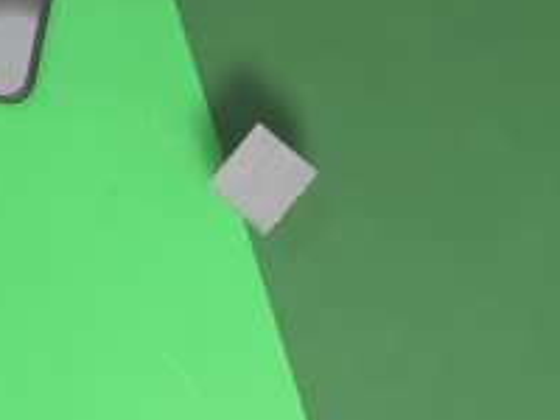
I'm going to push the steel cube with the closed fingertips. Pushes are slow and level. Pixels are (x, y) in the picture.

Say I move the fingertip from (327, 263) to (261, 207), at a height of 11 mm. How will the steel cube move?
It slides, and turns clockwise by about 50° (seen from above).
